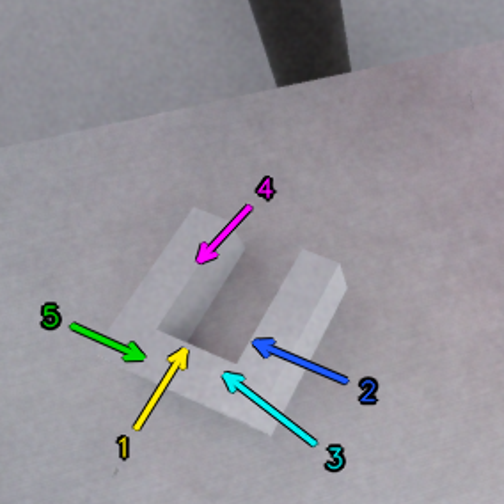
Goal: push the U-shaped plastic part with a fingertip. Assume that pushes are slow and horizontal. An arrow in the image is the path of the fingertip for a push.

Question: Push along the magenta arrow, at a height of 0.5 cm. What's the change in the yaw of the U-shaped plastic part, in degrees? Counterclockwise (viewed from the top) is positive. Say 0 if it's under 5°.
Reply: 13
